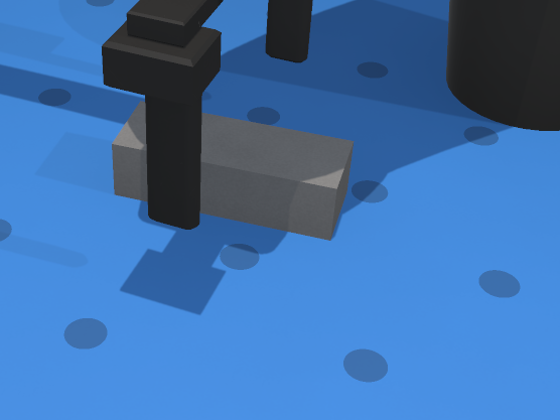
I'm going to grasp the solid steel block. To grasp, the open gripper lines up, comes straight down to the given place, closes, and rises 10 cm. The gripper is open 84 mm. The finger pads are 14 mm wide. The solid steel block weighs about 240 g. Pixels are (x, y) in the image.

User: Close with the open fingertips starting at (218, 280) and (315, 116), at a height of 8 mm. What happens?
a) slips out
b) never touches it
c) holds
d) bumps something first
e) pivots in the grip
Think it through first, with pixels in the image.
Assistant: Way in: clear.
The fingers overlap it by 11 mm from their tips.
Width at the pads: 23 mm
Once gripped, the pads press on it head-on.
Weight: about 240 g
Center of mass: (232, 168), 14 mm horizontally from the middle of where it's gripped
The pads can hold that.
Answer: c
